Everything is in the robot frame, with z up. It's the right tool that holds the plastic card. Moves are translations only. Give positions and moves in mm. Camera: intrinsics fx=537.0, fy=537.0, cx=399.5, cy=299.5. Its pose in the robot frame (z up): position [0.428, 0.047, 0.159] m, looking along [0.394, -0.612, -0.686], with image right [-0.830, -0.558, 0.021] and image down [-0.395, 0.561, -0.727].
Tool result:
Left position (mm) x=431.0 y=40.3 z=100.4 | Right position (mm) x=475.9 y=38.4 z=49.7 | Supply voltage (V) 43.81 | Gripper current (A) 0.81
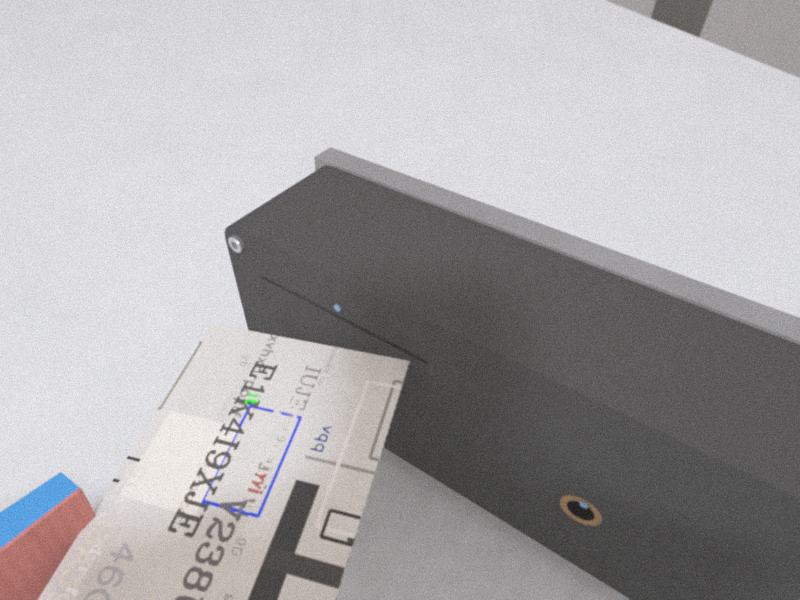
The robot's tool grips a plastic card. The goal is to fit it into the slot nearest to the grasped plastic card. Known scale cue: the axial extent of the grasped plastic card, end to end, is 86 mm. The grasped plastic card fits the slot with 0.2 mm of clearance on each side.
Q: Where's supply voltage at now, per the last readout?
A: 43.81 V
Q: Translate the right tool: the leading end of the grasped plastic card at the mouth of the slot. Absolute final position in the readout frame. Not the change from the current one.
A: x=473.5 y=28.2 z=51.8
